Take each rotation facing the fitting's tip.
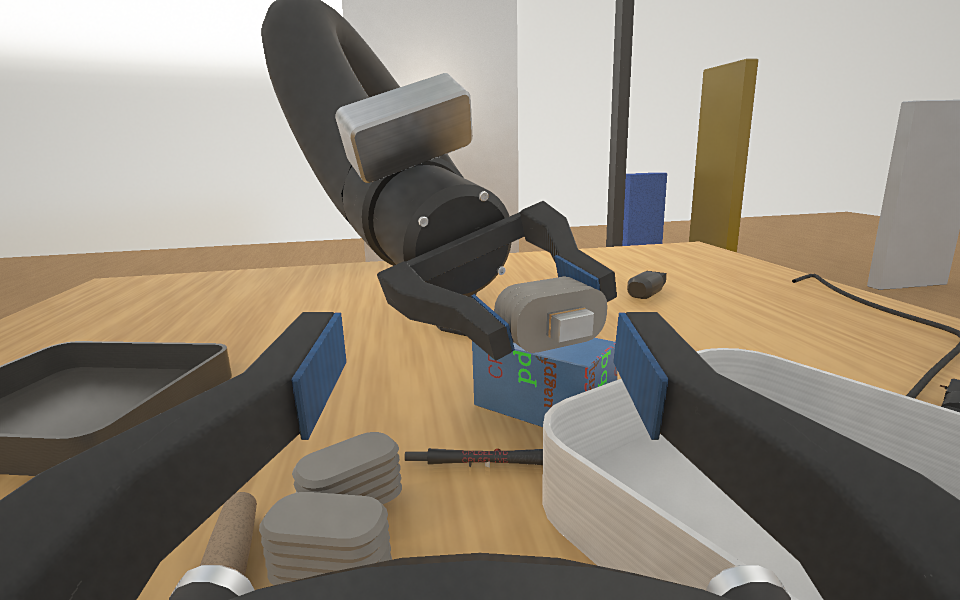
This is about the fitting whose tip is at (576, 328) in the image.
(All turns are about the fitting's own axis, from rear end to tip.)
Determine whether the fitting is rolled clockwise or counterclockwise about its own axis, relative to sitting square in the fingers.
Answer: clockwise
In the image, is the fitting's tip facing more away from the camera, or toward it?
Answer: toward
